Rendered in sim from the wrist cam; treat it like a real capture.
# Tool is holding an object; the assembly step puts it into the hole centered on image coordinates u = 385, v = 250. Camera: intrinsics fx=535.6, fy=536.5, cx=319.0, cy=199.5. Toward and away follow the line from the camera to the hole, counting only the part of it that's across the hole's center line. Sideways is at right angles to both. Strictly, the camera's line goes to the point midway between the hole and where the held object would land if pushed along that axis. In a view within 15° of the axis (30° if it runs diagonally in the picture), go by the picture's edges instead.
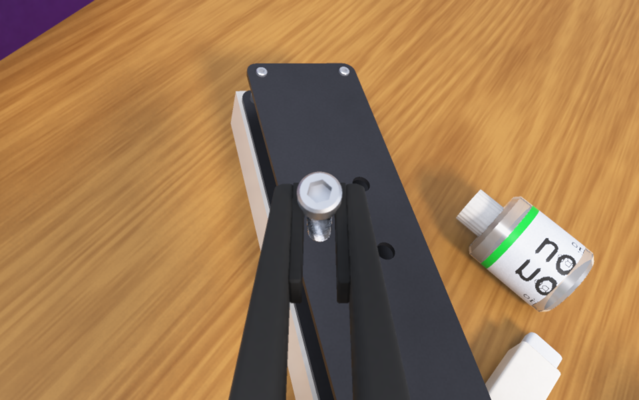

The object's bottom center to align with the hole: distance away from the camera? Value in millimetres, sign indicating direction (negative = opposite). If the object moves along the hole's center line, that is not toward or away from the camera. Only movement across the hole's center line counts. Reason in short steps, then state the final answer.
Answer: Bottom at (319, 230), hole at (385, 250)
Gap along the axis ≈ 35.1 mm
Pushed straight in, it lands at (291, 290)
Its miss has a component of 82.1 px toward the camera
Scale that way ≈ 2.7 px/mm
Offset = 82.1 / 2.7 = 30.4 mm
=> 30.4
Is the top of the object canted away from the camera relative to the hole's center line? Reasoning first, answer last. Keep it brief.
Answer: Bottom at (319, 230)
20 mm back along its center line: (319, 201)
If it were straight, that would be at (341, 184)
The difference has a component of 22.6 px toward the camera
At about 3.64 px/mm, that's 22.6 / 3.64 = 6.2 mm
Its top leans asin(6.2 / 20) = 18° that way, so its bottom points away from the camera
=> no
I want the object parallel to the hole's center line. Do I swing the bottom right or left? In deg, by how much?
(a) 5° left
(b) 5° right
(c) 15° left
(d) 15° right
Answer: a
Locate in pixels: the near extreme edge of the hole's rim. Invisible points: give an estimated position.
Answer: (381, 258)
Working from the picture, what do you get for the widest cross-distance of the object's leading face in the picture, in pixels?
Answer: 23 px
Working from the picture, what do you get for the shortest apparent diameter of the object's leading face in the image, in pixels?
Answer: 22 px
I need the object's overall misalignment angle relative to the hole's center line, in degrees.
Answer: 19°
